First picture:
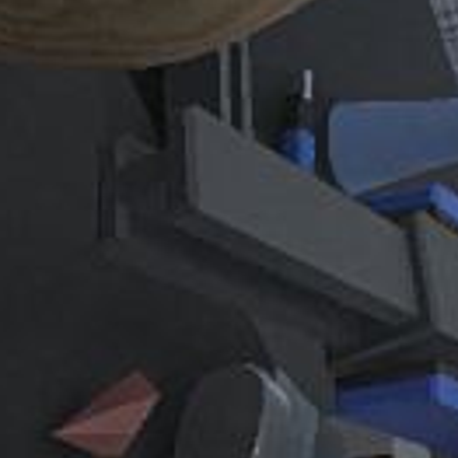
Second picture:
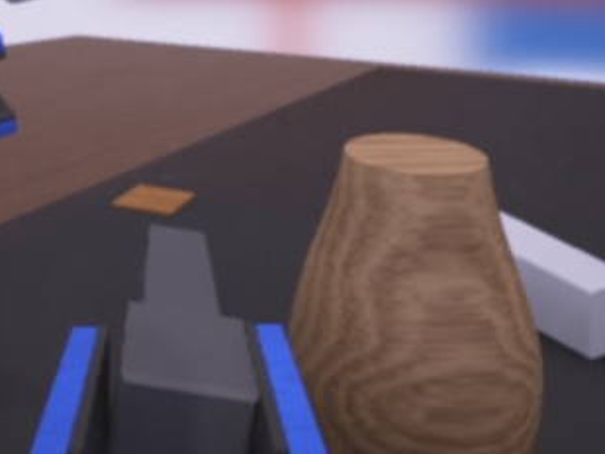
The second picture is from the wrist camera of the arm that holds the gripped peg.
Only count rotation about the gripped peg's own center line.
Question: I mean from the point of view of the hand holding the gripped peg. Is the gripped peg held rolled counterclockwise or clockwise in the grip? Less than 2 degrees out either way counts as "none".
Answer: Clockwise
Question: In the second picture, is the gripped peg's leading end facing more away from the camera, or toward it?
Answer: Away
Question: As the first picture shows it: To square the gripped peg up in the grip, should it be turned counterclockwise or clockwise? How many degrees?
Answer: Clockwise, 10 degrees
